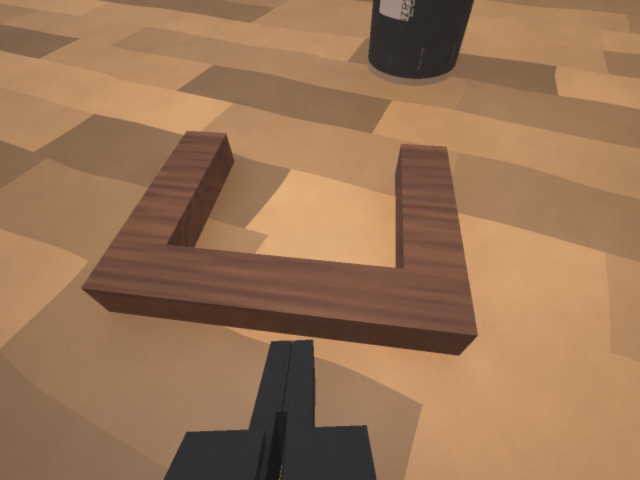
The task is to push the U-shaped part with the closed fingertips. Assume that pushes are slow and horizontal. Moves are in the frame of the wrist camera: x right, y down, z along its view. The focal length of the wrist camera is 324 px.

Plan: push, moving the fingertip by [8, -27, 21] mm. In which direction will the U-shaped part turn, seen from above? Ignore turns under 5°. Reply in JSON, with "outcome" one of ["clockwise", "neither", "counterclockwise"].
{"outcome": "counterclockwise"}
